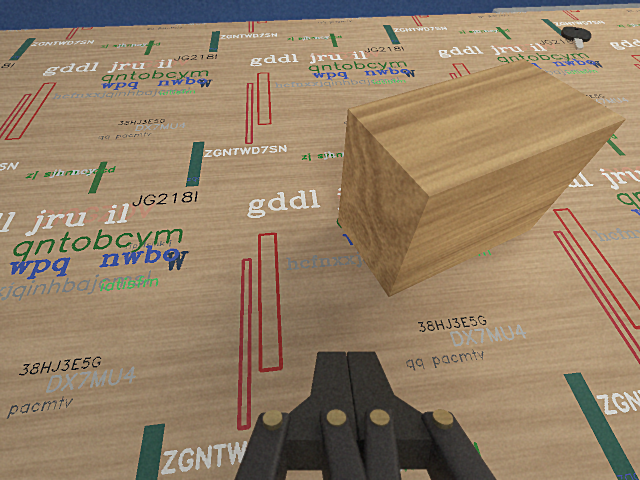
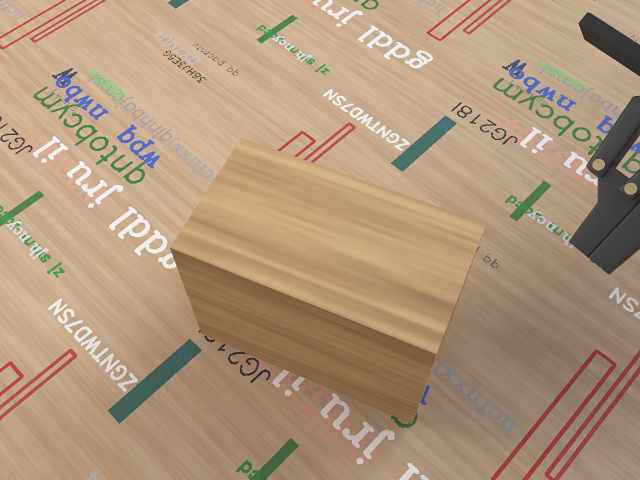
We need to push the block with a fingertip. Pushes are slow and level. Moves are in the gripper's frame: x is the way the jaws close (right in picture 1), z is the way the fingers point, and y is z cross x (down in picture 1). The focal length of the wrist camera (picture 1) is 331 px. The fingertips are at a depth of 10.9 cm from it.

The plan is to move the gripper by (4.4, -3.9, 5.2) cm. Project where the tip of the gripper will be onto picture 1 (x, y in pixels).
(436, 212)

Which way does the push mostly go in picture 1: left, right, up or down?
up

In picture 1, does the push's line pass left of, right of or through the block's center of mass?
Through it

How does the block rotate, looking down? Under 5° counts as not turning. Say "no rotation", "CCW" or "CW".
no rotation

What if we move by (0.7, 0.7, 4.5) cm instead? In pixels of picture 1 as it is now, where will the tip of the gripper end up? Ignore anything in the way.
(351, 312)
